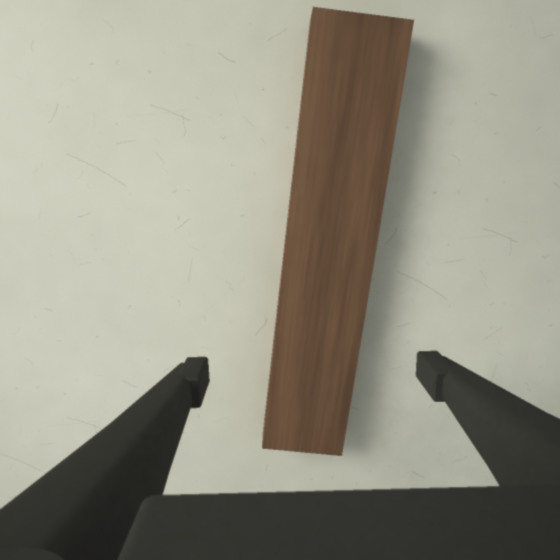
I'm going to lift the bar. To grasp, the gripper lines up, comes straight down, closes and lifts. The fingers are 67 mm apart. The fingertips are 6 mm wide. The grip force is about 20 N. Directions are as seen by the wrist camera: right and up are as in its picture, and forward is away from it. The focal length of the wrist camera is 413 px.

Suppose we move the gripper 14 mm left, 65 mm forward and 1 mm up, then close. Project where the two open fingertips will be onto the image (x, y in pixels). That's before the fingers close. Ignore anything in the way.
[202, 339] and [341, 335]

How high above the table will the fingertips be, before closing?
6 mm

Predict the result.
A finger hits the bar on the way in.

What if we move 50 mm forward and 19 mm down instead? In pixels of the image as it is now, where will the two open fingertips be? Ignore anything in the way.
[228, 387] and [378, 384]

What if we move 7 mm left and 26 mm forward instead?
[203, 354] and [375, 350]

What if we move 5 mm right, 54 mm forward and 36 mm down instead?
[240, 422] and [387, 419]

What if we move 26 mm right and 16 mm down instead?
[290, 419] and [496, 414]

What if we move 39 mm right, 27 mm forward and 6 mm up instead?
[320, 338] and [492, 334]

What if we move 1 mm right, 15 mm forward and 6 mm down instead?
[218, 377] and [404, 372]
